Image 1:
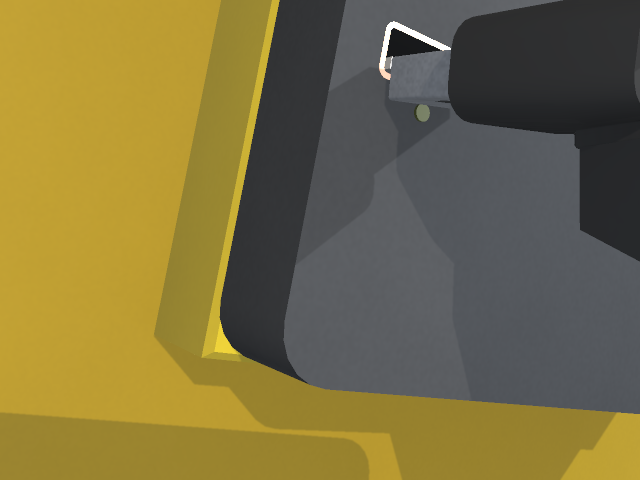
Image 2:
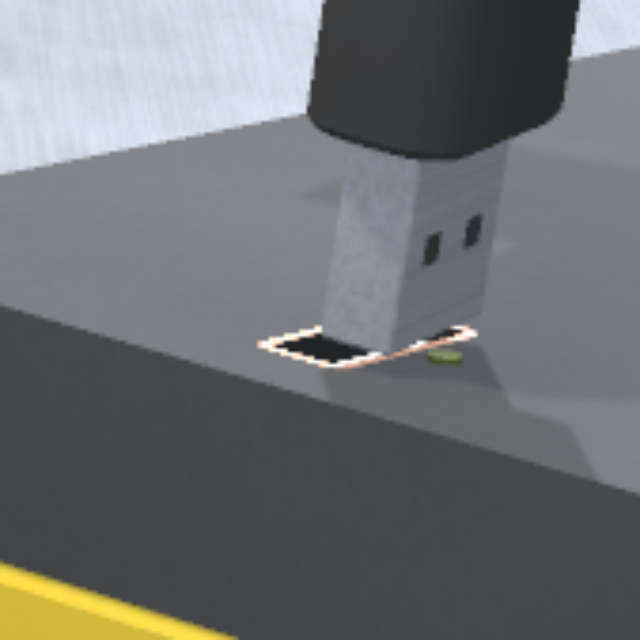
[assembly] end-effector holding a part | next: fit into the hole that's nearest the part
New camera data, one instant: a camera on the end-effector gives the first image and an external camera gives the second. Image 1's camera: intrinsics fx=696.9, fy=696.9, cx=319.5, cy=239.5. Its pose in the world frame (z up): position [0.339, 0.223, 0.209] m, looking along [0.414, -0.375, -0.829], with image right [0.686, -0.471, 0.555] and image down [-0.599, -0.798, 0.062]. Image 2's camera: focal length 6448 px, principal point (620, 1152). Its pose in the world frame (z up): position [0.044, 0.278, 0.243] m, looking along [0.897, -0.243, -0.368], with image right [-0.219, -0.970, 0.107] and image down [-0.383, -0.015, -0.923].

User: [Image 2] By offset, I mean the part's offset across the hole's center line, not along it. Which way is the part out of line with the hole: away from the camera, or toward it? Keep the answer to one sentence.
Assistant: It is out of line toward the camera.
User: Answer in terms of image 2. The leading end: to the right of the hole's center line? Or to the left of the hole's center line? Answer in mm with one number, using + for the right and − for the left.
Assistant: 1.7
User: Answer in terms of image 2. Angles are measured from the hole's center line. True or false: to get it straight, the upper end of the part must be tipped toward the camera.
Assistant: False
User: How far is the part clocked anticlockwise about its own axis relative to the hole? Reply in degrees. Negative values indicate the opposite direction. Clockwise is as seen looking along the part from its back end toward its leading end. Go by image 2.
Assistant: 11
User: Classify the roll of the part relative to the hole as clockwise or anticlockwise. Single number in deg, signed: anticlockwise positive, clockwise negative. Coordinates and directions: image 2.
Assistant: 11
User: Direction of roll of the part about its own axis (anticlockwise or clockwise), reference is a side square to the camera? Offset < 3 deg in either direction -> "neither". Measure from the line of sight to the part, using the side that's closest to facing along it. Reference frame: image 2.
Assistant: Clockwise
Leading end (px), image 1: (431, 85)
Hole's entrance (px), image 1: (429, 67)
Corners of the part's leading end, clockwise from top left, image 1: (390, 56), (472, 71), (468, 111), (386, 99)
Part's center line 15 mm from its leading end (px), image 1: (540, 77)
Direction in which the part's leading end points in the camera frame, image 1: [-0.54, -0.13, 0.83]
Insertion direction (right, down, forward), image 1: [-0.56, -0.06, 0.83]
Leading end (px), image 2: (401, 326)
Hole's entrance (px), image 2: (369, 339)
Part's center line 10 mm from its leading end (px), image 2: (428, 155)
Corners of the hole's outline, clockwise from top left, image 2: (267, 346), (399, 313), (469, 333), (337, 366)
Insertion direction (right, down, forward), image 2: [-0.11, 0.92, 0.37]
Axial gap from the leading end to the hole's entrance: 1.4 mm
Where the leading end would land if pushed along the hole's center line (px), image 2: (398, 350)
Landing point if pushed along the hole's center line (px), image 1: (423, 86)
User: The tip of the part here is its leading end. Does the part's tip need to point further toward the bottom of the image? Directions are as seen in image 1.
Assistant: Yes
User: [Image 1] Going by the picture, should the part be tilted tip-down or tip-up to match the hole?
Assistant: tip-down
